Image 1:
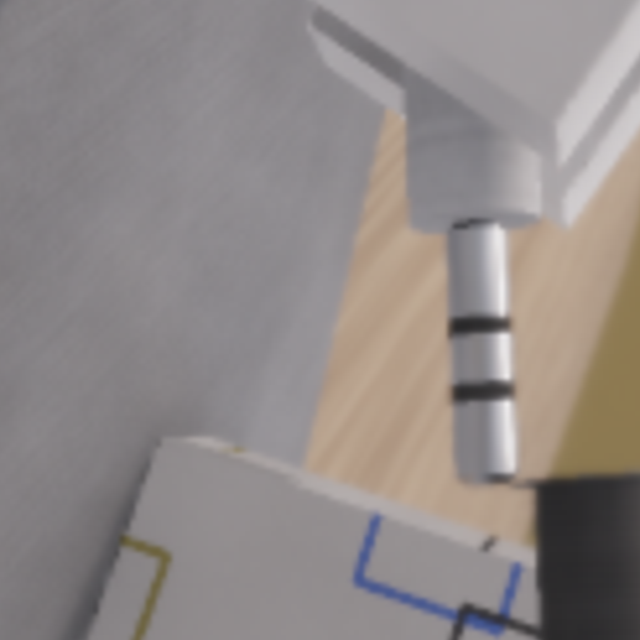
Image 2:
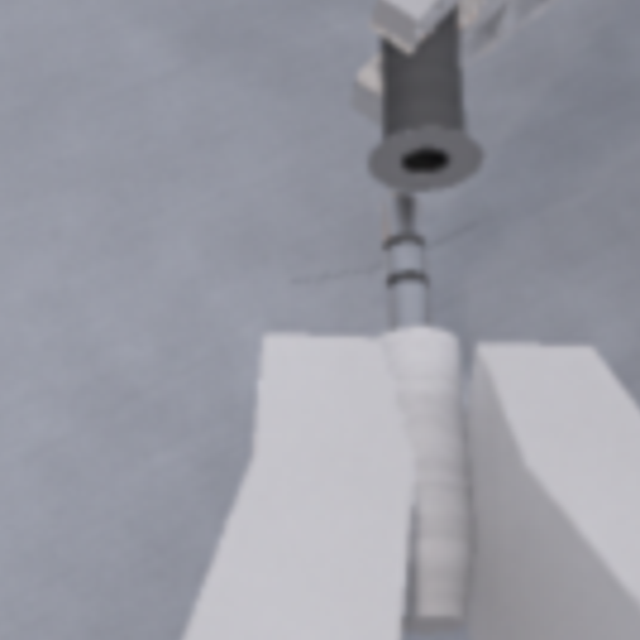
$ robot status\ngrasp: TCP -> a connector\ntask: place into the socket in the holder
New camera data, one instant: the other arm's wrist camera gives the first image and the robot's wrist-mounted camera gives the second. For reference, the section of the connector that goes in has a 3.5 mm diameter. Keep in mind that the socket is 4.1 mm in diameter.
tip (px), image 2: (400, 199)
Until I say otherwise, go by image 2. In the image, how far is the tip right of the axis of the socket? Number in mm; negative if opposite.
-2
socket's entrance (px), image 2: (425, 160)
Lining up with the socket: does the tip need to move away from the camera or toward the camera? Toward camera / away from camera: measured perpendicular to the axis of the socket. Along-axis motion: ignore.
toward
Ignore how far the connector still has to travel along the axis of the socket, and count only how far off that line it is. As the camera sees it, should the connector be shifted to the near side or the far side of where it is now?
the near side
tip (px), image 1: (487, 485)
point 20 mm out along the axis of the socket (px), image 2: (435, 382)
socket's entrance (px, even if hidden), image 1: (595, 481)
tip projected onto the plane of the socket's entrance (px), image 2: (400, 197)
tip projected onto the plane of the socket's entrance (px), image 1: (487, 488)
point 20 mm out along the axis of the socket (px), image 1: (572, 114)
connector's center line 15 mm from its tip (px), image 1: (474, 205)
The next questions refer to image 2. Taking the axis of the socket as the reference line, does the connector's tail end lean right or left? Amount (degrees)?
1.9° right
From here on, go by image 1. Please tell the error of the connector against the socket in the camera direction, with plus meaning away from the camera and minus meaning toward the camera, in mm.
+1 mm
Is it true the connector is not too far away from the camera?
No
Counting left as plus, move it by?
-6 mm
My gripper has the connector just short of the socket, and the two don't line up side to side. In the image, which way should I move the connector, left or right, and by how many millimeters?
Right, 6 mm
